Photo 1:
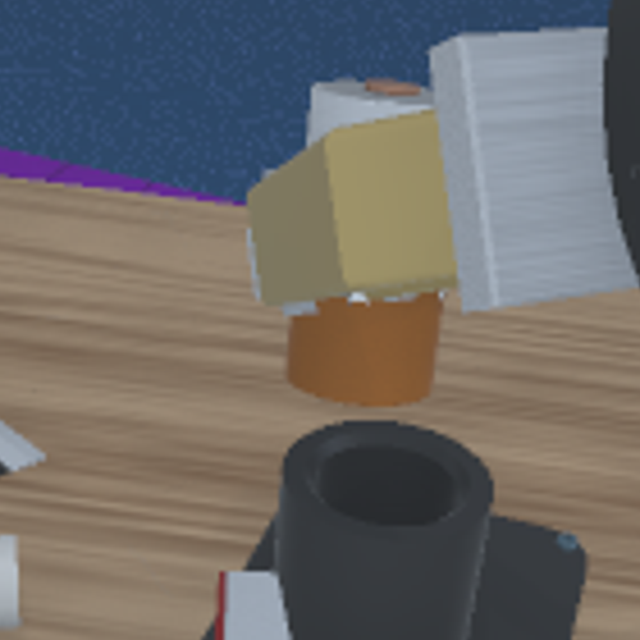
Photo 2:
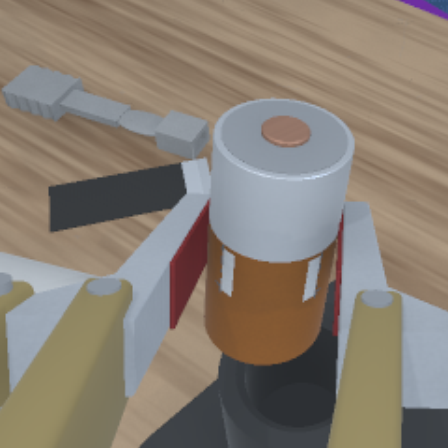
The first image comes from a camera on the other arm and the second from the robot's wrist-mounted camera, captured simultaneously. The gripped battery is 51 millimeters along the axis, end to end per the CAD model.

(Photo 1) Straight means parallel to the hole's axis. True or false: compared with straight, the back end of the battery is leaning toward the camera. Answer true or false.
false
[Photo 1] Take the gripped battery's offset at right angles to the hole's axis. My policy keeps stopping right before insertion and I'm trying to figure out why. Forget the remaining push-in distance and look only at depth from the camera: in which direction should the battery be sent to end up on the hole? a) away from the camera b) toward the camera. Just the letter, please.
a
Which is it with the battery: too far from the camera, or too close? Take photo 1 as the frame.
Too close to the camera, 4 mm.
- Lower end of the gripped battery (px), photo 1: [358, 382]
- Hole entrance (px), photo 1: [388, 476]
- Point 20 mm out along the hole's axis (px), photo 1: [400, 383]
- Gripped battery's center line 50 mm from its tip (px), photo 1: [391, 92]
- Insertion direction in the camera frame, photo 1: [-0.08, 0.84, 0.53]
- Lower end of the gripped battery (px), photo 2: [263, 317]
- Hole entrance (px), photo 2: [300, 368]
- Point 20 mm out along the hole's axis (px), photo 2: [300, 325]
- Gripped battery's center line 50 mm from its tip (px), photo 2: [285, 134]
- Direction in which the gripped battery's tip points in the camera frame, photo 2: [-0.17, 0.82, 0.54]
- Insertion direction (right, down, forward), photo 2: [-0.07, 0.72, 0.69]
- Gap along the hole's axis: 21 mm
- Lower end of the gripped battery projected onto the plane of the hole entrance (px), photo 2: [266, 364]
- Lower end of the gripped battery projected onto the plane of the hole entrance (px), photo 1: [346, 482]
